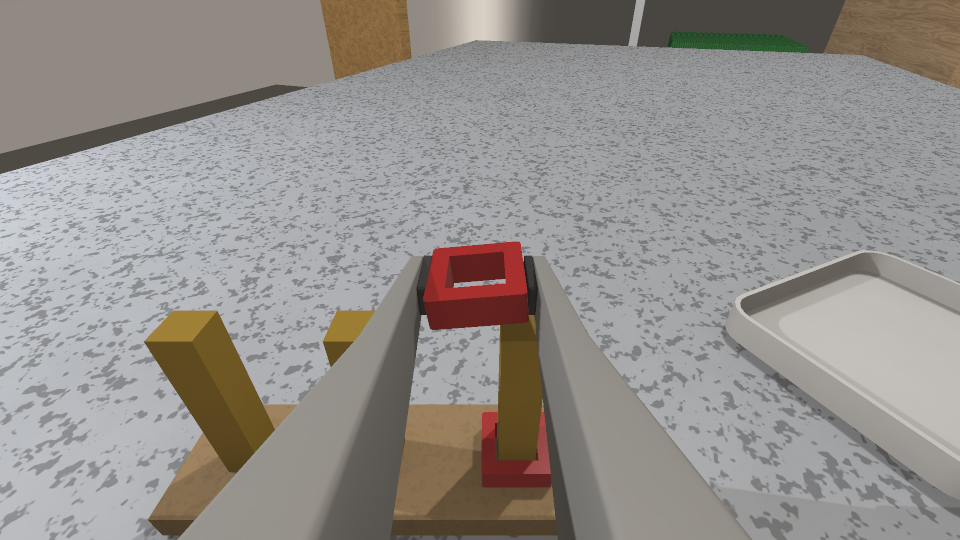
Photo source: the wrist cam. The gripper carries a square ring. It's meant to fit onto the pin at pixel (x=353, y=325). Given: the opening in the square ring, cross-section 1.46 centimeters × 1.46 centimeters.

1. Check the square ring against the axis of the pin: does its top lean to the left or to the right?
left

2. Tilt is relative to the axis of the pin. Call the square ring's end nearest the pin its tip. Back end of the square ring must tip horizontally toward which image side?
Right

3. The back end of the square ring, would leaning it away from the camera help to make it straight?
No

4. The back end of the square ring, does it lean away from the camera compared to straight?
Yes

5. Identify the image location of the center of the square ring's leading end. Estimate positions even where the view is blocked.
(479, 296)

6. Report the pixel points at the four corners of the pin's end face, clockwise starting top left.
(336, 310), (380, 310), (370, 341), (322, 341)

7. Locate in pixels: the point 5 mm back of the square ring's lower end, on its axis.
(477, 281)

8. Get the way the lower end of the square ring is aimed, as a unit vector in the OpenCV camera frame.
[0.10, 0.82, 0.56]

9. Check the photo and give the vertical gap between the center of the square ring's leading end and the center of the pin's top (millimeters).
10.0

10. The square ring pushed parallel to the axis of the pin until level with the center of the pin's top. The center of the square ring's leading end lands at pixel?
(479, 325)

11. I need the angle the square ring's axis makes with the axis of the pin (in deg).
5.9
